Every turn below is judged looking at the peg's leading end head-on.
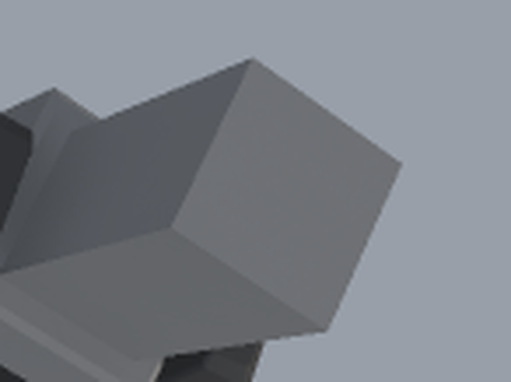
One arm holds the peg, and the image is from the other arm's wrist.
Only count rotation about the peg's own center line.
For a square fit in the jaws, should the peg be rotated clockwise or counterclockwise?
counterclockwise
